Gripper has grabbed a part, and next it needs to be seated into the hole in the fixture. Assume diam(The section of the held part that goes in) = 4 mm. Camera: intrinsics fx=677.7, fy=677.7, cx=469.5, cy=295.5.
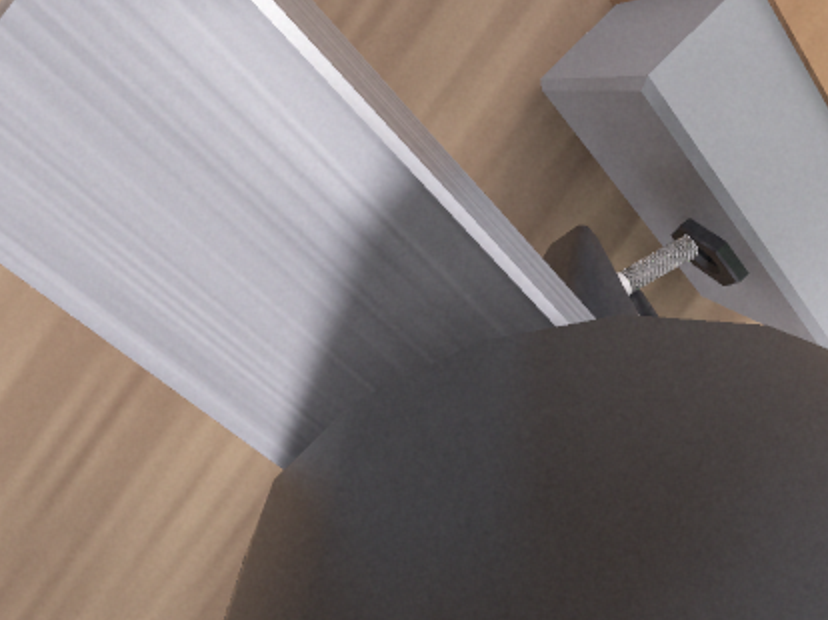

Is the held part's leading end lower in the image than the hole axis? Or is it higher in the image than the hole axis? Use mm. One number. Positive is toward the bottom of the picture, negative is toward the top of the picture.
-2.8
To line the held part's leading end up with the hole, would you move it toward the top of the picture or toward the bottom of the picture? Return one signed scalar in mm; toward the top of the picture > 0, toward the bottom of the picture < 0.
-2.8
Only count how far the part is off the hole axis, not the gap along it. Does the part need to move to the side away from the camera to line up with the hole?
Yes
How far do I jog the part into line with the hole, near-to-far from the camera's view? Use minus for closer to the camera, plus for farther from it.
+3.3 mm
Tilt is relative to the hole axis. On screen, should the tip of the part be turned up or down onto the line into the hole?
up
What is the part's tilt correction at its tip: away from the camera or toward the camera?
The tip needs 10.1° toward the camera.
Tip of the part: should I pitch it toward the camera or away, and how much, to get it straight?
Toward, 10.1°
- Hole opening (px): [702, 258]
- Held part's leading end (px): [690, 245]
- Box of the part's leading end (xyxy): [682, 234, 698, 256]
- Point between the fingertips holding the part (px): [596, 272]
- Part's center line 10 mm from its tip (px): [638, 275]
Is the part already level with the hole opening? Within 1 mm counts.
Yes
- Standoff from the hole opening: 0.7 mm
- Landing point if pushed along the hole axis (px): [693, 242]
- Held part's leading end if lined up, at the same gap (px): [699, 261]
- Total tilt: 17.4°
